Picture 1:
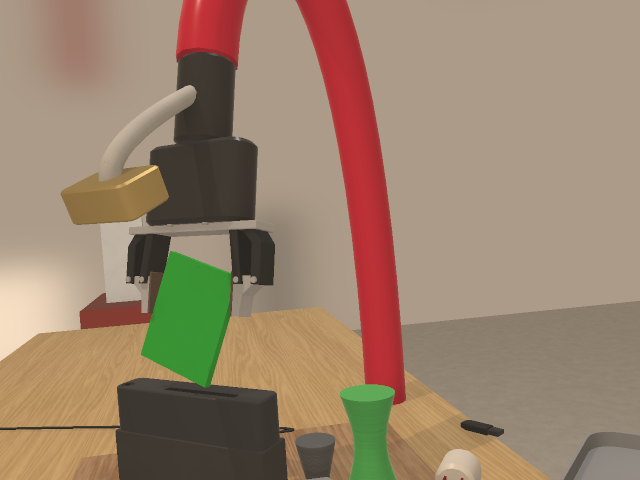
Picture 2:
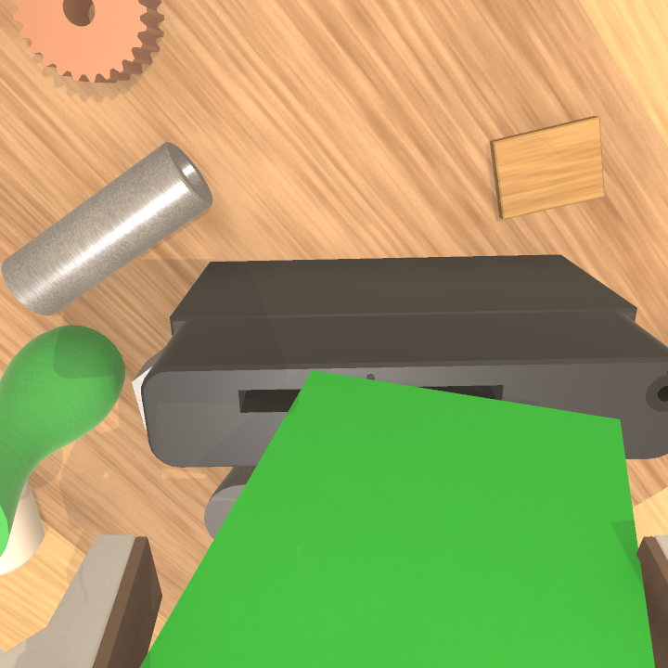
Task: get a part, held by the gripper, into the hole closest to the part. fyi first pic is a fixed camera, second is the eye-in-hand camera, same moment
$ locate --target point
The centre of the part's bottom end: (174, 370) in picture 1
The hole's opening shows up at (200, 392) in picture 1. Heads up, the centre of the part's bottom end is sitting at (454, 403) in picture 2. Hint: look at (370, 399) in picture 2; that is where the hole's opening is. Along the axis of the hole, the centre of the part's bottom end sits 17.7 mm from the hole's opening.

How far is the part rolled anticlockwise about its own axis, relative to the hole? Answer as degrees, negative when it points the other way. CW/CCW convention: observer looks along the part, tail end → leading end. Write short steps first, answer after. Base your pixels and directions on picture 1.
Across its leading end, its midline runs from (143, 354) to (207, 387)
Matched to the hole, that would run from (142, 354) to (207, 387)
So it's rolled about 1° clockwise
Answer: -1
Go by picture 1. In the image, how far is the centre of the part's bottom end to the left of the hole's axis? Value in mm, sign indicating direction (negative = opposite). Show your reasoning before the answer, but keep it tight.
Leading end at (174, 370), hole at (200, 392)
Gap along the axis ≈ 17.7 mm
Pushed straight in, it lands at (175, 393)
Its miss has a component of 24.9 px to the left
Scale that way ≈ 1.35 px/mm
Offset = 24.9 / 1.35 = 18.4 mm
Answer: 18.4
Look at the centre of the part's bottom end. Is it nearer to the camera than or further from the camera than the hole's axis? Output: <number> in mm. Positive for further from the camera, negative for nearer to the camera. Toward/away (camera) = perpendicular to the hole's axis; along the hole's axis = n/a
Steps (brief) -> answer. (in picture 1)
Picture 1: leading end at (174, 370), hole at (200, 392)
Picture 2: leading end at (454, 403), hole at (370, 399)
Let g be the gap along the axis, d the offset away from picture 1's camera, and s the offset to the right in picture 1
s ≈ -18.5 mm
In picture 1 it looks 18.5 mm out along the axis: 0.96 g + 0.28 d + 0.01 s = 18.5
In picture 2 it looks 3.3 mm out along the axis: 0.47 g + 0.73 d + 0.5 s = 3.3
Solving: g = 17.8 mm, d = 5.7 mm
Answer: 5.7
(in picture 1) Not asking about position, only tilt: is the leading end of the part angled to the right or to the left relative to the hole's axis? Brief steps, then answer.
Leading end at (174, 370)
50 mm back along its center line: (192, 307)
If it were straight, that would be at (169, 305)
The difference has a component of 22.9 px to the right
At about 1.35 px/mm, that's 22.9 / 1.35 = 17.0 mm
Its tail end leans asin(17.0 / 50) = 20° that way, so its leading end points to the left
Answer: Left
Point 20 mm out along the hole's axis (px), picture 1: (198, 366)
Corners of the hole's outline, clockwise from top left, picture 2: (238, 390), (503, 385), (501, 407), (240, 412)
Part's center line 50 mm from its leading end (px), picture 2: (412, 596)
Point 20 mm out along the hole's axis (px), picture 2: (375, 440)
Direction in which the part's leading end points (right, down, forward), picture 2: [0.30, -0.51, 0.80]
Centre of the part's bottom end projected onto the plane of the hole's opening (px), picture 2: (441, 370)
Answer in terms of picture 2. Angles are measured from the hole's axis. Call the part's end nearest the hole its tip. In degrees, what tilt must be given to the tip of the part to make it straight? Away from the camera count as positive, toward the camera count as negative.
+6°
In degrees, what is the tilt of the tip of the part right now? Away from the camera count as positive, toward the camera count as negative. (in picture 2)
-6°
